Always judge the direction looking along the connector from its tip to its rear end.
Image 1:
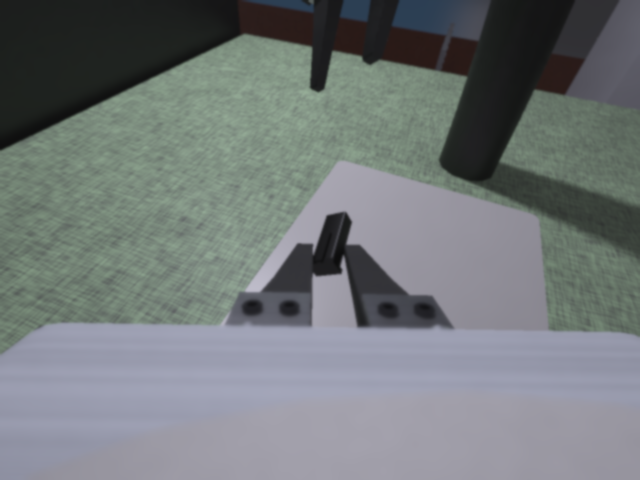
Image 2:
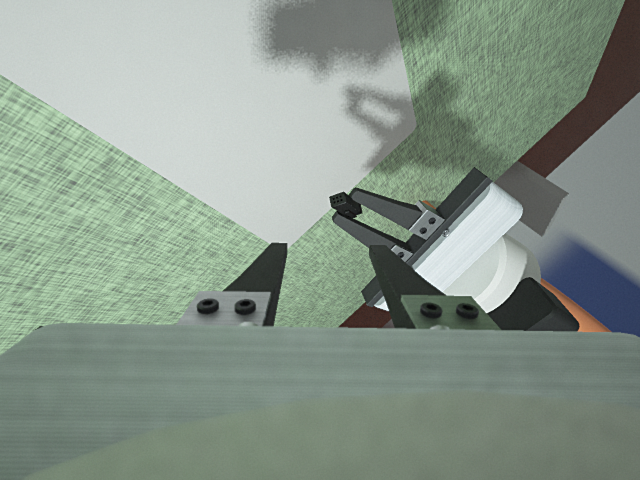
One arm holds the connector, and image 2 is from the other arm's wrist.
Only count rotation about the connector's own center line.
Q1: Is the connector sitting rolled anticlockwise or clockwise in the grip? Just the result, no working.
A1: Clockwise

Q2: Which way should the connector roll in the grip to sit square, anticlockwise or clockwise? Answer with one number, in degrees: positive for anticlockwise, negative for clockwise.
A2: 30

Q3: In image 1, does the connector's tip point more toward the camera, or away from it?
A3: Away
